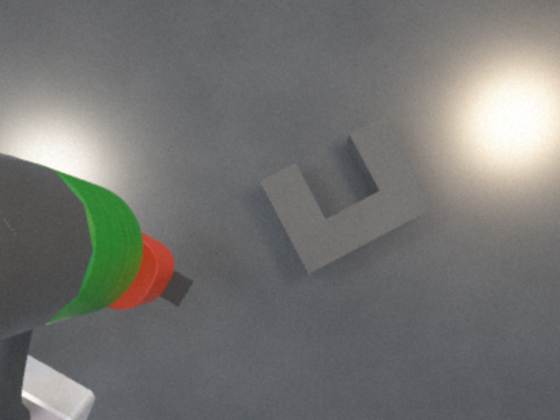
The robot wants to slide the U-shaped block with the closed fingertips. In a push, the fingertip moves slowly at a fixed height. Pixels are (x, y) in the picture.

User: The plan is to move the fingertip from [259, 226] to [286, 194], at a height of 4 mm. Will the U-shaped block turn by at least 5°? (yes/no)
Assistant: yes
